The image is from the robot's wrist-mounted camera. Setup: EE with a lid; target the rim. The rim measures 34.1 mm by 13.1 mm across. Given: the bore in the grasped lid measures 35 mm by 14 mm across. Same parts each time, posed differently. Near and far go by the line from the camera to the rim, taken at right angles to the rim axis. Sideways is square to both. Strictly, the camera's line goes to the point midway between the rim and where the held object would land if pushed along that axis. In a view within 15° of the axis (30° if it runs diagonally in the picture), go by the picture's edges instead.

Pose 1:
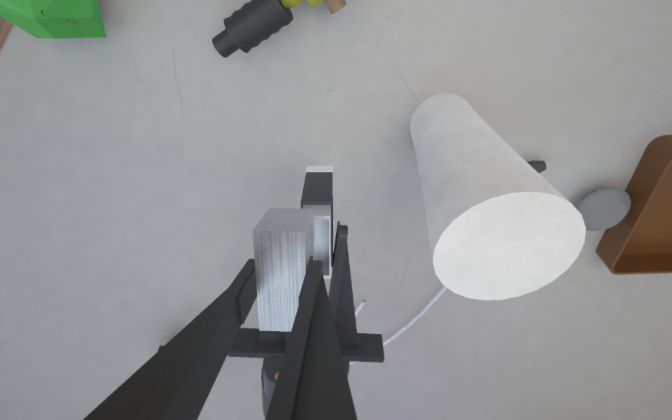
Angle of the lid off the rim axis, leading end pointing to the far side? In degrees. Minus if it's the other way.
6
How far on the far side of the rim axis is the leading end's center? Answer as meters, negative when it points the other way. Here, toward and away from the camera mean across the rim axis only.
-0.0093
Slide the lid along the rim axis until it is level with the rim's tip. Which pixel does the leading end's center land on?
(297, 228)

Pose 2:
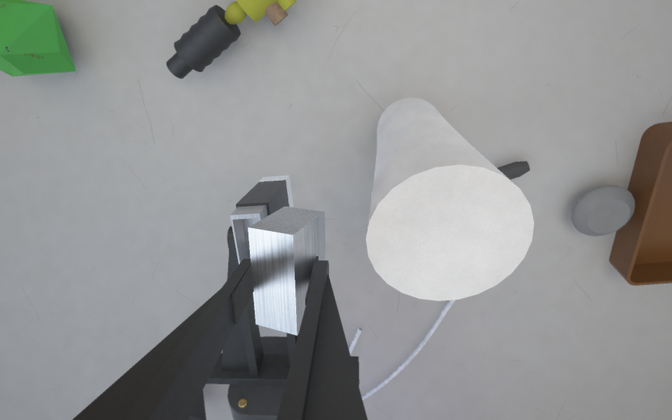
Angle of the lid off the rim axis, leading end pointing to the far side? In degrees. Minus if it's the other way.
-10
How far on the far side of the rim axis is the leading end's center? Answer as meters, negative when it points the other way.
-0.0167
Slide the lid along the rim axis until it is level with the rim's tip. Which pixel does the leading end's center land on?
(310, 240)
